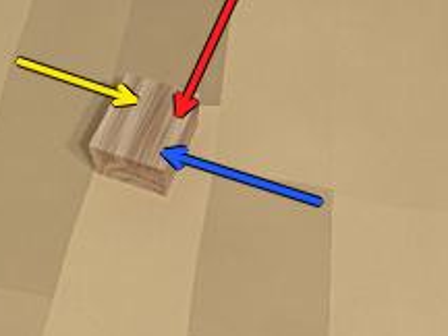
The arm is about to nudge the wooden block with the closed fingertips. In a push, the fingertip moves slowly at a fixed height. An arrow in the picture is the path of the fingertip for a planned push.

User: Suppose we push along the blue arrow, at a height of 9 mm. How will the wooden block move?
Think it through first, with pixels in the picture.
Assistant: The push goes from (319, 202) to (165, 153).
In the picture, it goes mostly left.
The center of mass is at (146, 133).
The push's line passes below the center of mass.
Pushing left, below the center of mass, turns it clockwise.
Answer: It slides, and turns clockwise by about 25° (seen from above).
